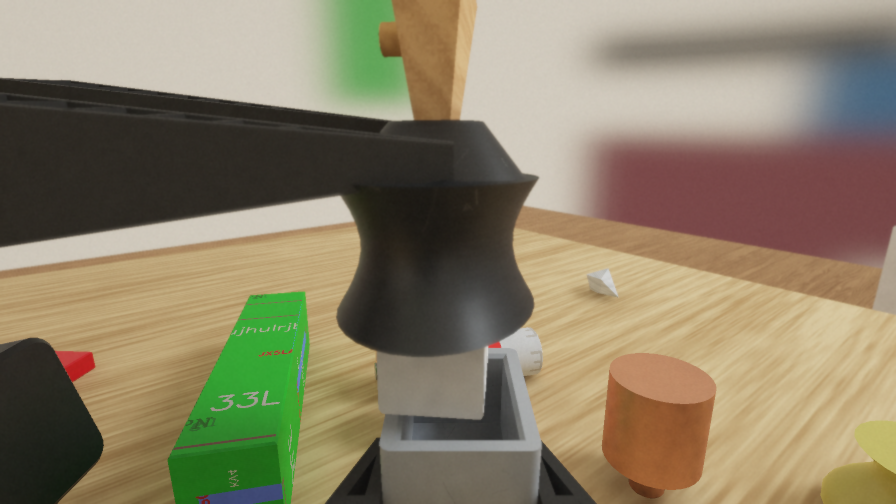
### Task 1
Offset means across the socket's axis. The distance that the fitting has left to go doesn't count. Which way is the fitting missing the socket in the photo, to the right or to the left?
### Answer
It's missing it to the left.
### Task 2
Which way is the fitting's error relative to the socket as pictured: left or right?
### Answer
Left
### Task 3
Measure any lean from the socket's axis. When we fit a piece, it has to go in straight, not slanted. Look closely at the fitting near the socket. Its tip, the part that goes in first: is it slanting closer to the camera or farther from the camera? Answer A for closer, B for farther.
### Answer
A
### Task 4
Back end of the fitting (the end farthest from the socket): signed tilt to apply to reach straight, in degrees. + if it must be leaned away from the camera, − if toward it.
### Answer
-6.2°
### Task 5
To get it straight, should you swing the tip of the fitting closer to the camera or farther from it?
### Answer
farther
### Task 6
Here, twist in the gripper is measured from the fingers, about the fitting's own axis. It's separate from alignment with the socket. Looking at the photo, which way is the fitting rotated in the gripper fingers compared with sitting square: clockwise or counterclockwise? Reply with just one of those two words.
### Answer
clockwise
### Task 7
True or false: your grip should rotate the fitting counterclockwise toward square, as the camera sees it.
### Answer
True
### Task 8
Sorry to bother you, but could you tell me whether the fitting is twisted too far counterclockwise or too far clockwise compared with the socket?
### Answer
Clockwise
